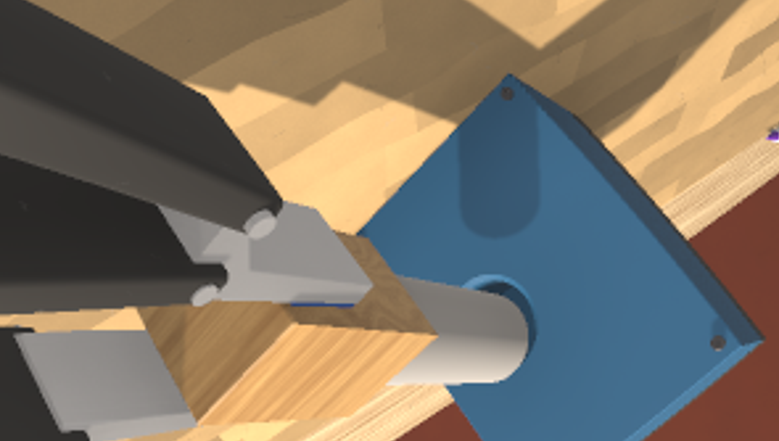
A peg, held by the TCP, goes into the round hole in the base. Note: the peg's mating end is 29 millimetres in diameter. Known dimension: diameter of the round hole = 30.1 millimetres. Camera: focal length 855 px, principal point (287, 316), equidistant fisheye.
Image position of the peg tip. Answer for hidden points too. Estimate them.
(487, 338)

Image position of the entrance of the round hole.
(490, 324)

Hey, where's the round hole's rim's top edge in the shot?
(489, 280)

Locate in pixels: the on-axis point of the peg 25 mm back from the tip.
(452, 335)

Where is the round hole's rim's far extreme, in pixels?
(451, 326)

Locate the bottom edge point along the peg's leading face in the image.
(487, 382)

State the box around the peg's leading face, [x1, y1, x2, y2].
[448, 293, 528, 382]

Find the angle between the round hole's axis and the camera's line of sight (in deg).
24

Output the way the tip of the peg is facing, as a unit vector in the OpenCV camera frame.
[0.62, 0.06, 0.78]

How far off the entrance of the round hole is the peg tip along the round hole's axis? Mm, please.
10.6 mm

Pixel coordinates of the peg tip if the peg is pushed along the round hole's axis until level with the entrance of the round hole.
(500, 337)

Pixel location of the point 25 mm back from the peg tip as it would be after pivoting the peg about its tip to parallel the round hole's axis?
(453, 339)

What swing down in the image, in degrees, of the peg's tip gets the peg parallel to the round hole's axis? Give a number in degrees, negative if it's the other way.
-3

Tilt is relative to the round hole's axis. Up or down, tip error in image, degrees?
Down 3°

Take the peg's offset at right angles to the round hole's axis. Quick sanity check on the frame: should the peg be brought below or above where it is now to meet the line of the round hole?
Above

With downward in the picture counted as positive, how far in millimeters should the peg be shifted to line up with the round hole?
-4.4 mm

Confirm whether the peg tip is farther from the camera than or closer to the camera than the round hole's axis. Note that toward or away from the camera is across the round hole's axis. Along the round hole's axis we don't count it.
closer
